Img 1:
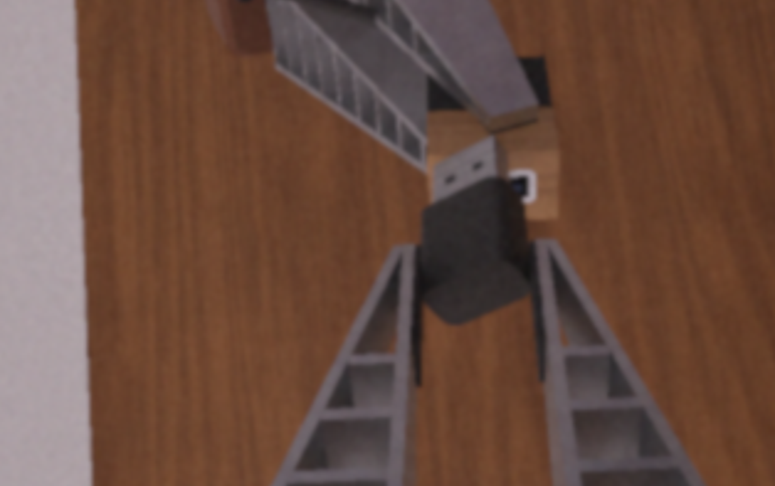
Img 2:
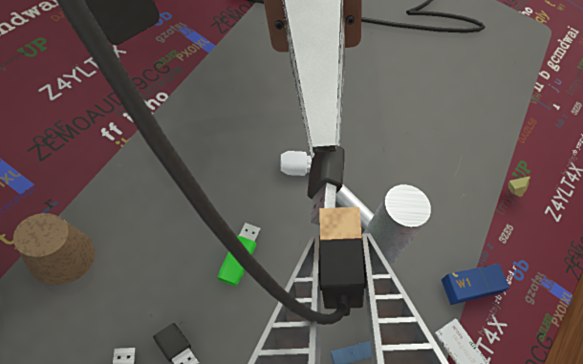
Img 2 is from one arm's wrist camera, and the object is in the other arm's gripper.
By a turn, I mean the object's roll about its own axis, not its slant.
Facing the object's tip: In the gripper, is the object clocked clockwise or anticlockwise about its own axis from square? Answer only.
clockwise

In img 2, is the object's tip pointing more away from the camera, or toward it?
toward

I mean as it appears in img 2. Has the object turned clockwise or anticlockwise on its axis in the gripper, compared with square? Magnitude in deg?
30° clockwise
